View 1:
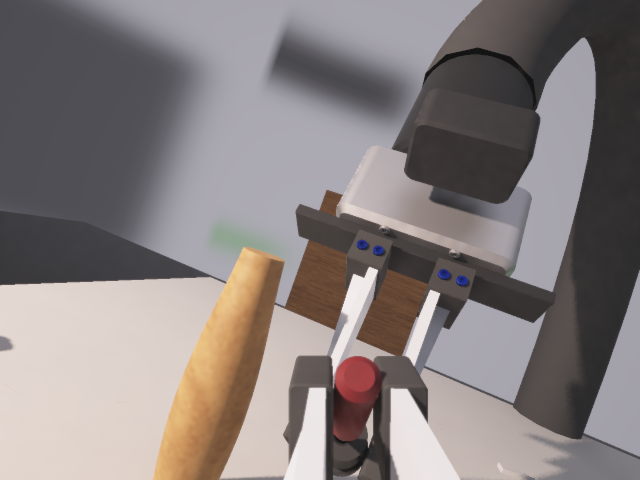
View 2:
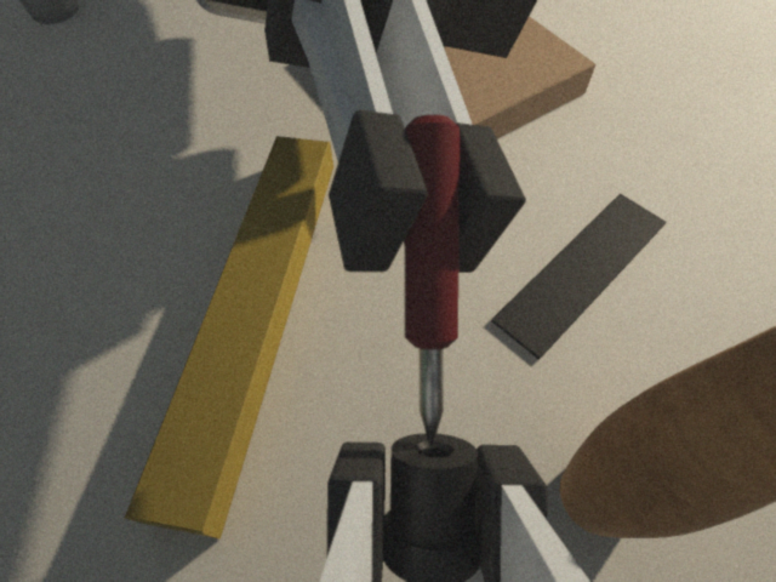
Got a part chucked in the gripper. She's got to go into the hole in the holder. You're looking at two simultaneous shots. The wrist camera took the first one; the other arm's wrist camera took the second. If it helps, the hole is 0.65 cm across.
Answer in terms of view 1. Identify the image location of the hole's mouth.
(343, 433)

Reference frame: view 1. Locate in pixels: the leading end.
(342, 437)

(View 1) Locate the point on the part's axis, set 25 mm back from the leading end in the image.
(347, 421)

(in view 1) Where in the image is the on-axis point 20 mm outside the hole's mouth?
(345, 418)

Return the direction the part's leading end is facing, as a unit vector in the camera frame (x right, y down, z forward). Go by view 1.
[-0.01, 0.59, 0.81]

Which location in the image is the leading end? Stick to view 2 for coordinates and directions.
(431, 446)

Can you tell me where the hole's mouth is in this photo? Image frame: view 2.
(433, 449)

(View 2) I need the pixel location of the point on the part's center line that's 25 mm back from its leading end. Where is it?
(431, 330)

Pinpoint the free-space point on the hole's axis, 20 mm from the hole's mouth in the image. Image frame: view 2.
(436, 356)

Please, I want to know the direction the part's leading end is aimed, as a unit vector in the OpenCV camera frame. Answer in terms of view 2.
[0.01, 1.00, 0.09]

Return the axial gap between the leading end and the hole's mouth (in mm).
0.2

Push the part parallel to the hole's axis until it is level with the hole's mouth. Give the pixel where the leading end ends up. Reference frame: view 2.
(431, 446)

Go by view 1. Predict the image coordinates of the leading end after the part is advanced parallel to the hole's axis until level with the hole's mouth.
(342, 437)

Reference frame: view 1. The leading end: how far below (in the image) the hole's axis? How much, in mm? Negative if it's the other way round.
1.4

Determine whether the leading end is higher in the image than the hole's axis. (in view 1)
No

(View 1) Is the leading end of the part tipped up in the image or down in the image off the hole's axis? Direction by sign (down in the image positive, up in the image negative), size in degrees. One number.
-1
